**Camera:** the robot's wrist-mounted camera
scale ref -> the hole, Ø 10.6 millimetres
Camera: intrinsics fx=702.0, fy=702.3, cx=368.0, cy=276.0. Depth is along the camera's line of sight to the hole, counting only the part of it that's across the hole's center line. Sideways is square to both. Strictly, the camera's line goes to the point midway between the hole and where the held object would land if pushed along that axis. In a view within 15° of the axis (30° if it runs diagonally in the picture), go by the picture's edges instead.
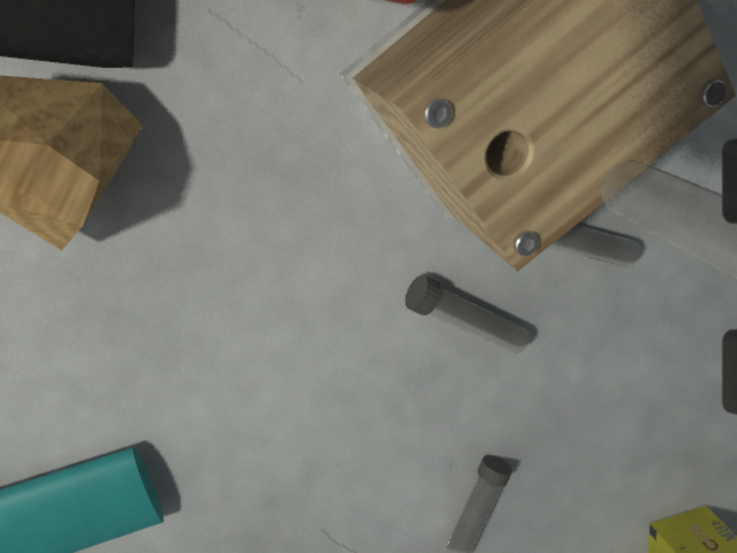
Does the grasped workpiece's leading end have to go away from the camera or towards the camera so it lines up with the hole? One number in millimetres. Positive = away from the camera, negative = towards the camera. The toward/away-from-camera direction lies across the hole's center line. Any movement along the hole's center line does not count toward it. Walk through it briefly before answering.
Leading end at [623, 185], hole at [509, 154]
Gap along the axis ≈ 44.6 mm
Pushed straight in, it lands at [507, 128]
Its miss has a component of 14.4 px towards the camera
Scale that way ≈ 3.84 px/mm
Offset = 14.4 / 3.84 = 3.8 mm
Answer: +3.8

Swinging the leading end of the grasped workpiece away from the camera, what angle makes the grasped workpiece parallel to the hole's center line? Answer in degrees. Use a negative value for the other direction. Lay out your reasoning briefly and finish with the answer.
If it were straight, the grasped workpiece would be seen about 39° from end-on
It's seen about 40° from end-on
Its rear end leans 40 - 39 = 1° away from the camera, so its leading end points towards the camera
Answer: +1
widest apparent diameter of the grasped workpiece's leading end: 52 px
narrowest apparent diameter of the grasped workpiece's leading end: 39 px
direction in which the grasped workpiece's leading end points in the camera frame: [-0.29, -0.40, 0.87]
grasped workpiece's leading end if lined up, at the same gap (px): [624, 218]
